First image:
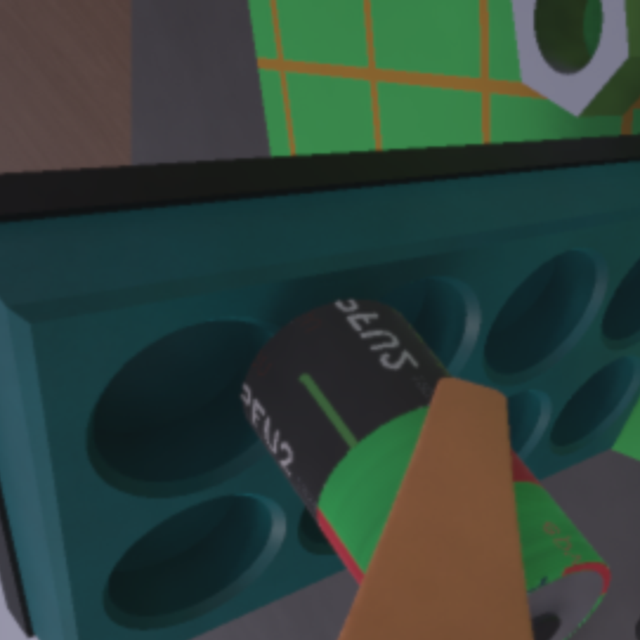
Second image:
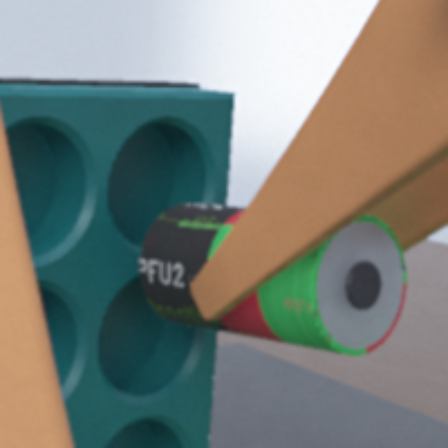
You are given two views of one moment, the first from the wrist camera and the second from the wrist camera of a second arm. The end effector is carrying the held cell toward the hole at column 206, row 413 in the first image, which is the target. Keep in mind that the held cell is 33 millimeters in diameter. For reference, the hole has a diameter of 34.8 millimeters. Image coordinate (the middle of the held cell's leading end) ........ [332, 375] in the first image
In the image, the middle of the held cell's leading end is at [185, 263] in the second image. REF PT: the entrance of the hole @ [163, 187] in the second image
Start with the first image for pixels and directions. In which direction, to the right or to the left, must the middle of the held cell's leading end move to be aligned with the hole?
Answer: Left
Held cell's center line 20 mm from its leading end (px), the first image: [390, 452]
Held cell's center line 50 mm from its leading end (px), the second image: [325, 280]
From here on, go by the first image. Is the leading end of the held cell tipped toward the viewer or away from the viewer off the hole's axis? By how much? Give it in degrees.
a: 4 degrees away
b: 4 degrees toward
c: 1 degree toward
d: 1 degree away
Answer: a
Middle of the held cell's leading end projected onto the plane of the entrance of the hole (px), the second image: [174, 260]
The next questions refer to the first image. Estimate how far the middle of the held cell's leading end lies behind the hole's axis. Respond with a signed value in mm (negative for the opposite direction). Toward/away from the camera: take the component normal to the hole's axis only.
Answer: 6.4
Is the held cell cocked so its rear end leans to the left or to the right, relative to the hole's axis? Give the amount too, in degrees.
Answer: Left, 5 degrees
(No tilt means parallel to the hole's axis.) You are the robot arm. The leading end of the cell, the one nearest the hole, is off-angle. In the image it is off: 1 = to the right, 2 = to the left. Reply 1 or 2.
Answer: 1
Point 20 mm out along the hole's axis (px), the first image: [274, 493]
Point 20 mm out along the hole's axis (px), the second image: [213, 198]
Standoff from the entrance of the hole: 4.7 mm
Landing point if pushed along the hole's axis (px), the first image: [317, 359]
